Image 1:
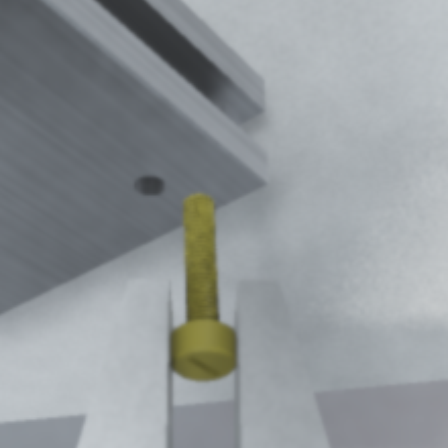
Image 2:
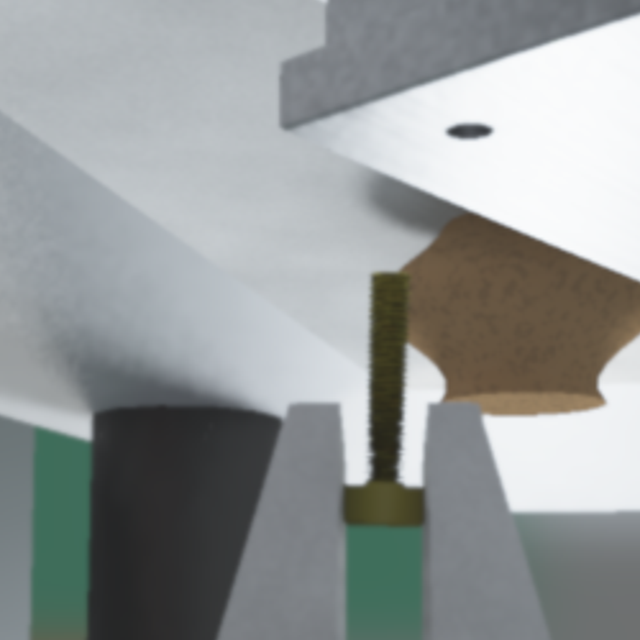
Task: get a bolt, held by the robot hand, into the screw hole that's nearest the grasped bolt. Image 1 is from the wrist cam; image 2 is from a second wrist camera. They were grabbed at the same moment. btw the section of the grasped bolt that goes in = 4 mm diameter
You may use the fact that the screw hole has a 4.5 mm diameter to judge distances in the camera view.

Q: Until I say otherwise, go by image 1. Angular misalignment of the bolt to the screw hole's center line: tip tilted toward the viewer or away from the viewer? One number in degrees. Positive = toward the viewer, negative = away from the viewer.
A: -3
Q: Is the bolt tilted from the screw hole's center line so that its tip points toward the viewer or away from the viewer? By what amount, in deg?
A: 3° away
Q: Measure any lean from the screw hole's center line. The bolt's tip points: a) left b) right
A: a
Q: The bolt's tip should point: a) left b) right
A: b
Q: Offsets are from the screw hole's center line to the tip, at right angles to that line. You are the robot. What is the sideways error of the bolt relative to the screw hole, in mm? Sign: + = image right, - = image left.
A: +6 mm
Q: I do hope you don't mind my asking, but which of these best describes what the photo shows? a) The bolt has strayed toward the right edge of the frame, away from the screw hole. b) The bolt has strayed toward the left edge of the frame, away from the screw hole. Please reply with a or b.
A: a
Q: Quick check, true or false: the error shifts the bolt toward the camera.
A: True
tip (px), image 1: (198, 203)
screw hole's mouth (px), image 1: (150, 185)
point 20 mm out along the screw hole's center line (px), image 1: (145, 310)
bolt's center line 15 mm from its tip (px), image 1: (202, 303)
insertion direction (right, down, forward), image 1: [0.00, -0.88, 0.48]
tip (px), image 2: (390, 274)
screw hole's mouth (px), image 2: (469, 131)
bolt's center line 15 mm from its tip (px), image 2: (385, 435)
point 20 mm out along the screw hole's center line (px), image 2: (471, 361)
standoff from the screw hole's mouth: 10 mm
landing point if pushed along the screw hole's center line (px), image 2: (390, 168)
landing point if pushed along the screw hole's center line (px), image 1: (199, 140)
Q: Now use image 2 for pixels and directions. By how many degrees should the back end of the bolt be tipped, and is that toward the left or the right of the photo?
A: 2°, toward the right.
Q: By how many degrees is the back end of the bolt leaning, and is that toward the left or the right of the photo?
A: 2°, toward the left.
